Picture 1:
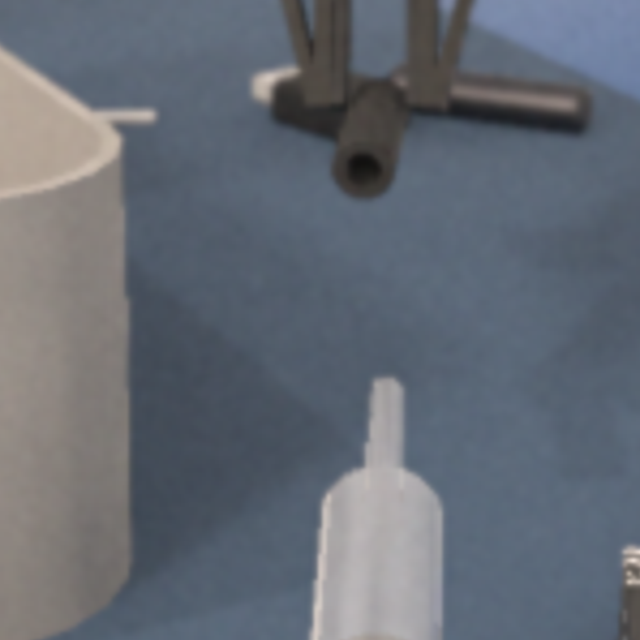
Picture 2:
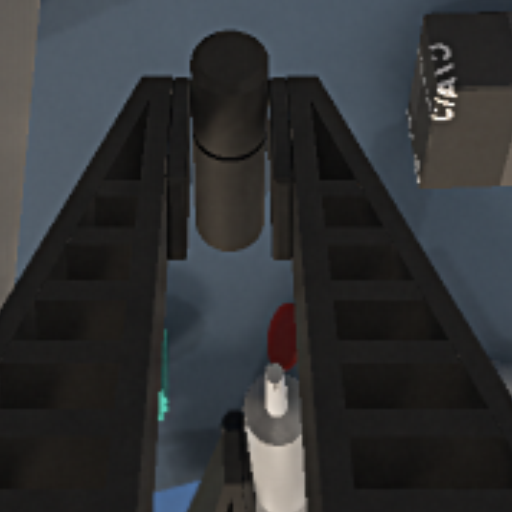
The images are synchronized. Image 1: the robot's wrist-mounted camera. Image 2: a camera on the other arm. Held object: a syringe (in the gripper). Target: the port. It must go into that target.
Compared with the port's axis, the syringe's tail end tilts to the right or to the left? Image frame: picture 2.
Right
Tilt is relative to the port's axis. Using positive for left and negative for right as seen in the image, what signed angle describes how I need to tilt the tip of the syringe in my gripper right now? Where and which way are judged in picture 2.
-2°
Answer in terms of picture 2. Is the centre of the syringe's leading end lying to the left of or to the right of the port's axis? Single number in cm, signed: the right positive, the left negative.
0.76
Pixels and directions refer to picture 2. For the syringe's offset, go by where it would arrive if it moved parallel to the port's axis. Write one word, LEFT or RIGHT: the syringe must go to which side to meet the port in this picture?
LEFT
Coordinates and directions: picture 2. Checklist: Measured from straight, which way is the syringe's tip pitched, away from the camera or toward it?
The tip is pitched 10° toward the camera.
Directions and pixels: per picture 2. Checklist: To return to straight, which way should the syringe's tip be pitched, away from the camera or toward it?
The tip should be pitched 10° away from the camera.
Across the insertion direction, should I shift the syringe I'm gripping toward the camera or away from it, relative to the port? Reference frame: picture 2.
I should shift it toward the camera.
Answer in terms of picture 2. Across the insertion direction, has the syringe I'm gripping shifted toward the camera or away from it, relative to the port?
It has shifted away from the camera.
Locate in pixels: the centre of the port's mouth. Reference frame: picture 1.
[363, 169]
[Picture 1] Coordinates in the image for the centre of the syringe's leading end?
[387, 389]
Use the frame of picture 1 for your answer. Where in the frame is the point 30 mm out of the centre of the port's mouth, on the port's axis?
[345, 234]
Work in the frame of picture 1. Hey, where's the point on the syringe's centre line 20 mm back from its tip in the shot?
[383, 490]
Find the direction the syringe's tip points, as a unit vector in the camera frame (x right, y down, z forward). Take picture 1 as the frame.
[0.02, -0.50, 0.87]
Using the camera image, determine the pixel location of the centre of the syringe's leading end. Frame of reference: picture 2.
[274, 373]
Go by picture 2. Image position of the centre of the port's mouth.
[229, 220]
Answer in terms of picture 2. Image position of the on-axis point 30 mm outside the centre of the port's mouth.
[229, 322]
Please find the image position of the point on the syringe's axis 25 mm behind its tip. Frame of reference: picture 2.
[276, 409]
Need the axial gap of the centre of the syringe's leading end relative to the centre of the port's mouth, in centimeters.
6.43
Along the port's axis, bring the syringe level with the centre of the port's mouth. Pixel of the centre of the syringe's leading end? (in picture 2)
[284, 172]
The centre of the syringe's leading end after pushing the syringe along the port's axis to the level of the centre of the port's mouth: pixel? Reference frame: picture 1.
[416, 217]
